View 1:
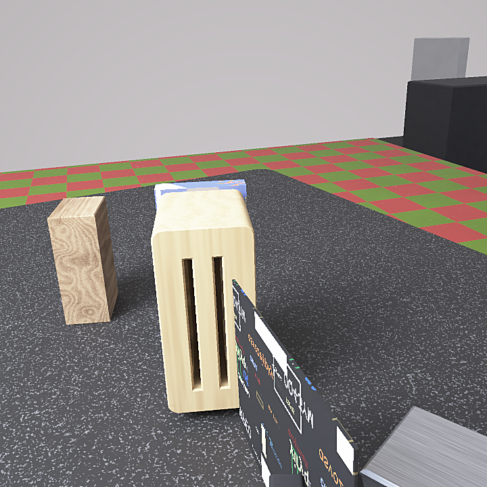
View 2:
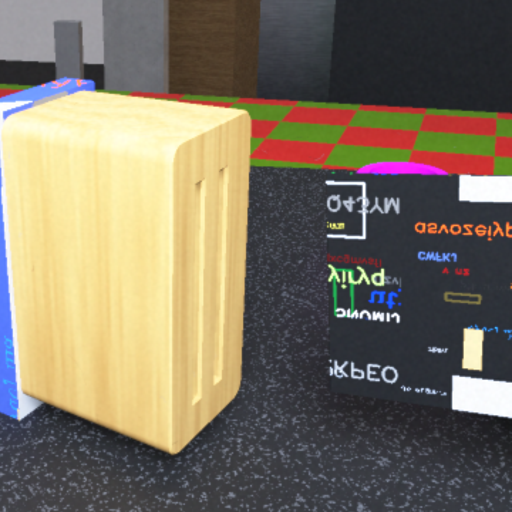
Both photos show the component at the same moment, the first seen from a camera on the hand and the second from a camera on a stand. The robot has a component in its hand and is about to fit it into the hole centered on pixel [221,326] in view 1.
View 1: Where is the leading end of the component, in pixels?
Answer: (237,355)
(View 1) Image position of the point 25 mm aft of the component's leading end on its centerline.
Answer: (258,395)
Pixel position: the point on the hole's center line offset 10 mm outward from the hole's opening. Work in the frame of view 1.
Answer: (222,340)
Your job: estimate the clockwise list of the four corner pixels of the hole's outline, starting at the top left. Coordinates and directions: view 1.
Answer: (213,258), (221,257), (228,387), (221,387)
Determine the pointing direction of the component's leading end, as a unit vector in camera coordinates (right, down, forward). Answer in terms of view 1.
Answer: [-0.26, -0.26, 0.93]
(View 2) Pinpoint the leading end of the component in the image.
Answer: (328,287)
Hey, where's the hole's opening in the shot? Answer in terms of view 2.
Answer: (220,280)
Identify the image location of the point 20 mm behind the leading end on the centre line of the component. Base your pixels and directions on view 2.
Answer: (423,294)
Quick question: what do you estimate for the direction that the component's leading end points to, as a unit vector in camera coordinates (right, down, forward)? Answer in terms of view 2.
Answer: [-0.87, -0.06, 0.49]
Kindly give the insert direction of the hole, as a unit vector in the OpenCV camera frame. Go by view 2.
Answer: [-0.78, -0.20, 0.59]
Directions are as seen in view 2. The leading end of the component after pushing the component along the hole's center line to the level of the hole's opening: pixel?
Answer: (229,263)
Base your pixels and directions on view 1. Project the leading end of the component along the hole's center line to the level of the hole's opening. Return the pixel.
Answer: (232,318)
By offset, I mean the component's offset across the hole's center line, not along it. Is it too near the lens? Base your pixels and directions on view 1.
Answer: Yes
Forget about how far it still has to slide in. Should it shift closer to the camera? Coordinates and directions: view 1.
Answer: No
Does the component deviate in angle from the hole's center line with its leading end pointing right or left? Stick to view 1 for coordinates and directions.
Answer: left
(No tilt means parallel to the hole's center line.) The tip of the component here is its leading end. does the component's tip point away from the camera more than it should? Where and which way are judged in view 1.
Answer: yes
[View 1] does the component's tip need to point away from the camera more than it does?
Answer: no
